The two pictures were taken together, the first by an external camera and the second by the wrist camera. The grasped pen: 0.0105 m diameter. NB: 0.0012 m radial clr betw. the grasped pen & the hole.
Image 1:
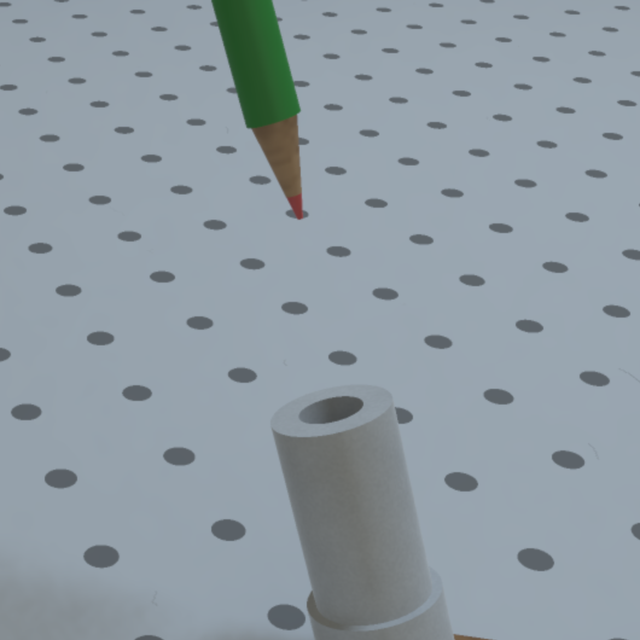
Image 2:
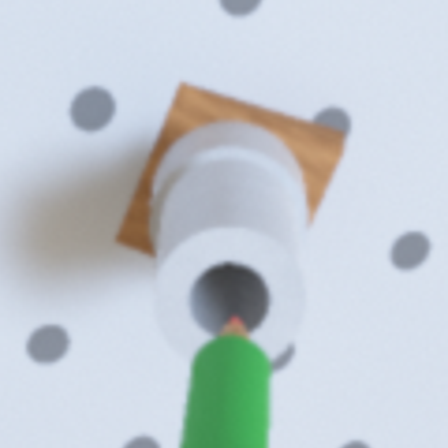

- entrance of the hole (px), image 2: x=229, y=301
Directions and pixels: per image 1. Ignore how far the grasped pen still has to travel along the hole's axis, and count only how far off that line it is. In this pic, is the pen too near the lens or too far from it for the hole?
Too far
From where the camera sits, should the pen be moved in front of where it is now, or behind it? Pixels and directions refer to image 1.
in front
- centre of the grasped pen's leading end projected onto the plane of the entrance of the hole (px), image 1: x=339, y=391
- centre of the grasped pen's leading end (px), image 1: x=300, y=218
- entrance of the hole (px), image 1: x=330, y=409
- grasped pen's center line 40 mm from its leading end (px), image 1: x=244, y=10
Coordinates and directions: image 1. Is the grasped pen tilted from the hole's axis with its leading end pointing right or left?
right
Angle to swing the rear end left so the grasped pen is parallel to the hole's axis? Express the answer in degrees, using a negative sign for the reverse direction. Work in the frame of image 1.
-2
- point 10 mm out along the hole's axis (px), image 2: x=229, y=321
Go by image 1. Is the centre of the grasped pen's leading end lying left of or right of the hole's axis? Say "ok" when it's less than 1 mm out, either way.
right
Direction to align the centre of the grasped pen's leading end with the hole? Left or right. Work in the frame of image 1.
left
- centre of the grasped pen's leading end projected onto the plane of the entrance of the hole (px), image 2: x=234, y=244
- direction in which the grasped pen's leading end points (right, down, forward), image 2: [0.11, -0.40, 0.91]
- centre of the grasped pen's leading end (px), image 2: x=235, y=321
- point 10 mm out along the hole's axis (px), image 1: x=319, y=363
